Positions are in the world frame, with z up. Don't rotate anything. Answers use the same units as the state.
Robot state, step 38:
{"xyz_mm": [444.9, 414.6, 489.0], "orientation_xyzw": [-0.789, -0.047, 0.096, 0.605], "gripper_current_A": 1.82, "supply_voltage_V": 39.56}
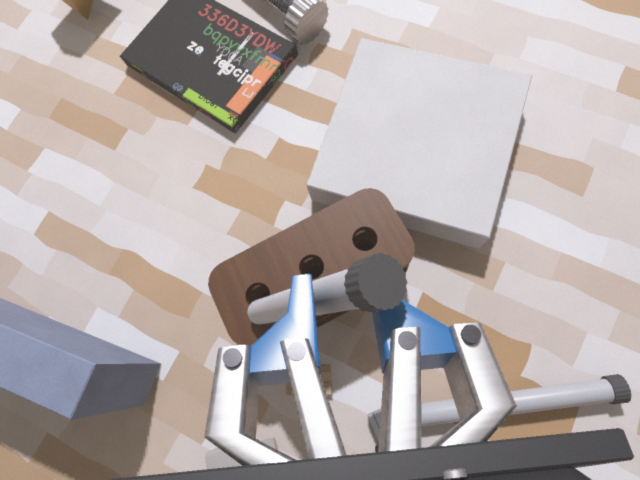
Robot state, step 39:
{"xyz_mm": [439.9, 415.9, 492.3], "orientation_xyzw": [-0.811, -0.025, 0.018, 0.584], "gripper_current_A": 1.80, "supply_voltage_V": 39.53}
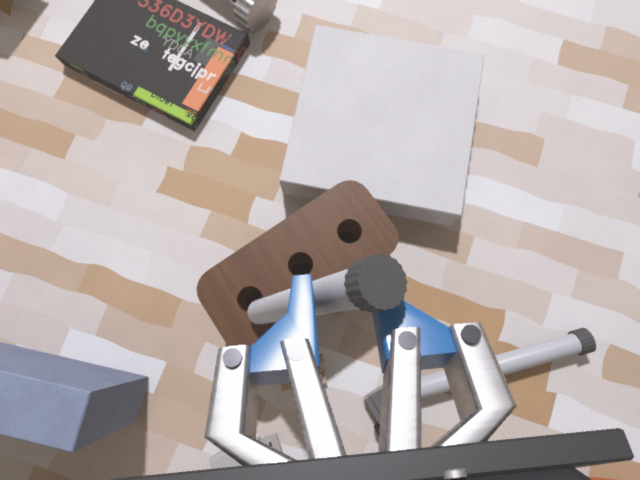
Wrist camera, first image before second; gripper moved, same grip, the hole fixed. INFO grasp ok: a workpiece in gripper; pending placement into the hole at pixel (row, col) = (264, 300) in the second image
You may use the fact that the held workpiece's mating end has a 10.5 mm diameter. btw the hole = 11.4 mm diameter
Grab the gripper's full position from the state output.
[439.9, 415.9, 492.3]
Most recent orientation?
[-0.811, -0.025, 0.018, 0.584]
